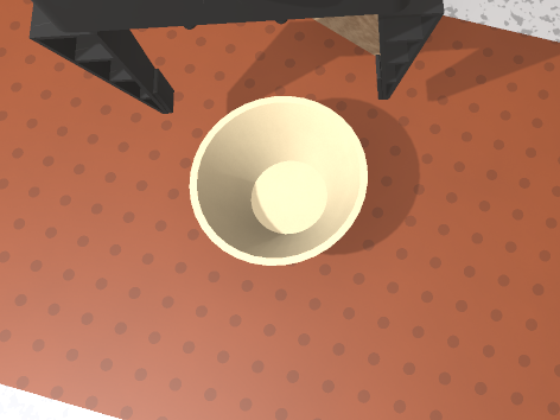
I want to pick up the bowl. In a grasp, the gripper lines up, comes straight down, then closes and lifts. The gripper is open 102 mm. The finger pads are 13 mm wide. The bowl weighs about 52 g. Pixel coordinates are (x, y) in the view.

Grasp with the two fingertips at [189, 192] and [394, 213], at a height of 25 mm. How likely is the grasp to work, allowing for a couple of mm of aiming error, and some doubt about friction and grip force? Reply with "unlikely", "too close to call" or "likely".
likely
